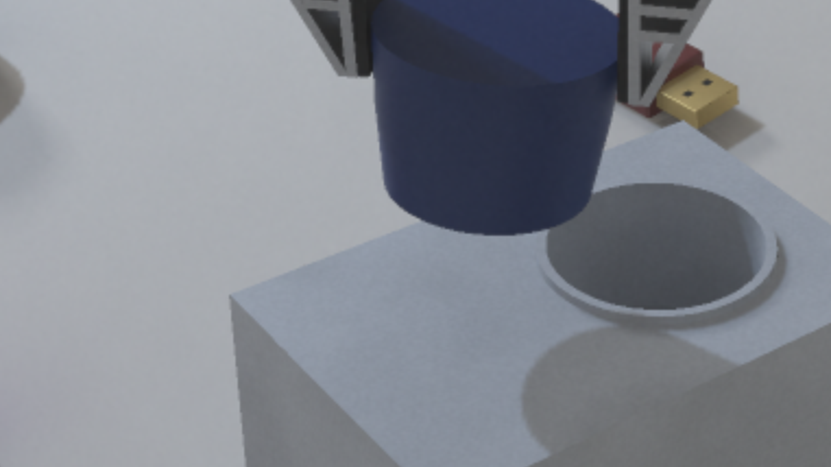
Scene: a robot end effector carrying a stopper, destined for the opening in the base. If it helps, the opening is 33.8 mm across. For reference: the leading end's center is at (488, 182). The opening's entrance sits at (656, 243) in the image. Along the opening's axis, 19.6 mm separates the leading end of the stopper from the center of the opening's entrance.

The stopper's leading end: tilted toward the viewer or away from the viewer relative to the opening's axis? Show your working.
Leading end at (488, 182)
20 mm back along its center line: (498, 56)
If it were straight, that would be at (486, 60)
The difference has a component of 5.1 px away from the viewer
At about 3.67 px/mm, that's 5.1 / 3.67 = 1.4 mm
Its tail end leans asin(1.4 / 20) = 4° that way, so its leading end points toward the viewer
Final answer: Toward
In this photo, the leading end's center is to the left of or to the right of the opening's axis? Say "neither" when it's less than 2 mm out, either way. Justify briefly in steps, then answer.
Leading end at (488, 182), opening at (656, 243)
Gap along the axis ≈ 19.6 mm
Pushed straight in, it lands at (490, 293)
Its miss has a component of 165.8 px to the left
Scale that way ≈ 6.7 px/mm
Offset = 165.8 / 6.7 = 24.7 mm
Final answer: Left
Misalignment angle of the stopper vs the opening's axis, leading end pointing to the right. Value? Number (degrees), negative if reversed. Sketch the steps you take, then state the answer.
Leading end at (488, 182)
20 mm back along its center line: (498, 56)
If it were straight, that would be at (486, 60)
The difference has a component of 11.9 px to the right
At about 7.32 px/mm, that's 11.9 / 7.32 = 1.6 mm
Its tail end leans asin(1.6 / 20) = 5° that way, so its leading end points to the left
Final answer: -5
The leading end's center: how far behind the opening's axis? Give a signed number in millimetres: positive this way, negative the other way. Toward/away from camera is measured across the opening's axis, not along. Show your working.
Leading end at (488, 182), opening at (656, 243)
Gap along the axis ≈ 19.6 mm
Pushed straight in, it lands at (490, 293)
Its miss has a component of 49.4 px toward the viewer
Scale that way ≈ 3.9 px/mm
Offset = 49.4 / 3.9 = 12.7 mm
Final answer: -12.7
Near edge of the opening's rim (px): (660, 310)
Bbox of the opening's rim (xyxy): [545, 182, 766, 310]
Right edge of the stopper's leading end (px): (591, 189)
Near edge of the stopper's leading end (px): (485, 235)
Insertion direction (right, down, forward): [-0.06, 0.85, 0.52]
